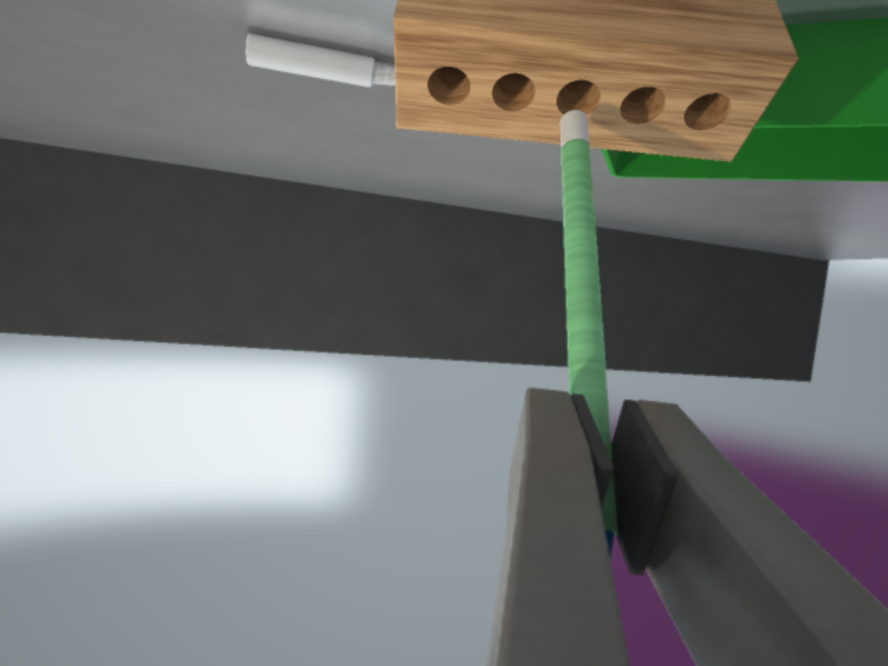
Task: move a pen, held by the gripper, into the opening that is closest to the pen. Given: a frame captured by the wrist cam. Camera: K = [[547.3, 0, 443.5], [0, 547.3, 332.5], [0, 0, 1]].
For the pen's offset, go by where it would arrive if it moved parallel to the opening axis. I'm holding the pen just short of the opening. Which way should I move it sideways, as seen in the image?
Right.
